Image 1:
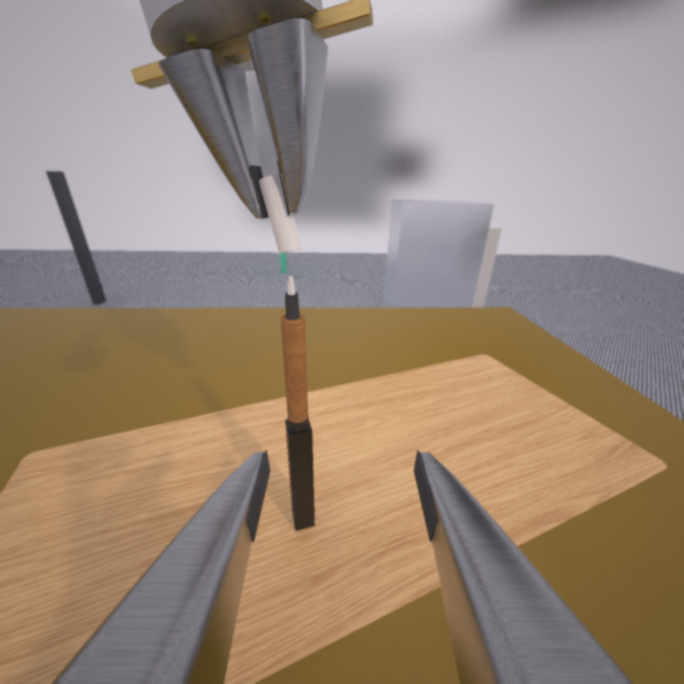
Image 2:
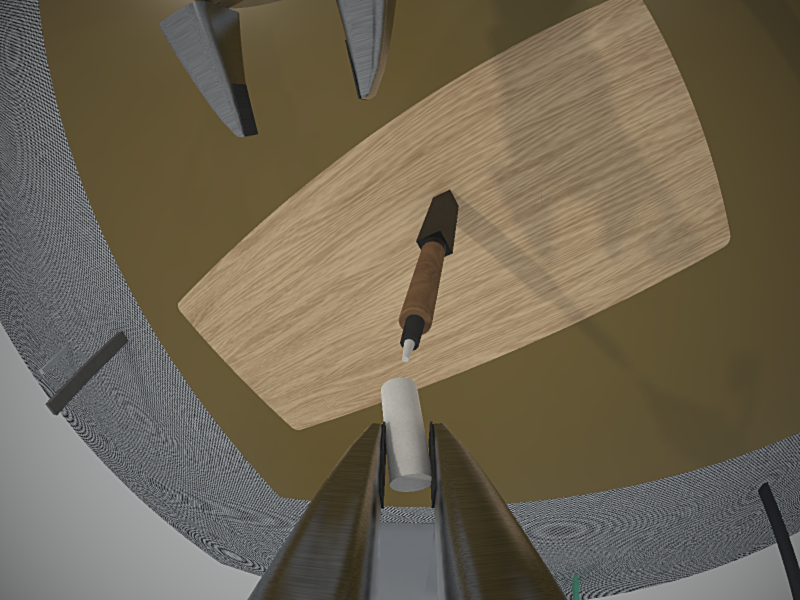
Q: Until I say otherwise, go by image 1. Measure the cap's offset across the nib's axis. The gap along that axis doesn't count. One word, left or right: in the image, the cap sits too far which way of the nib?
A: right
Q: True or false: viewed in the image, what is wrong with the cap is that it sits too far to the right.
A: True
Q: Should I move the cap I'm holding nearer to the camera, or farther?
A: I should move it nearer.
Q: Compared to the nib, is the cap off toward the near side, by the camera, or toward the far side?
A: Toward the far side, 2.0 mm.
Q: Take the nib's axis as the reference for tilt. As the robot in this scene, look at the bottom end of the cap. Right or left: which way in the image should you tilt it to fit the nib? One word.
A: left
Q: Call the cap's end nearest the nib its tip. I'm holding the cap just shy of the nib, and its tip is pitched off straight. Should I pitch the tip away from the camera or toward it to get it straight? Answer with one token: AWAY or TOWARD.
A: AWAY
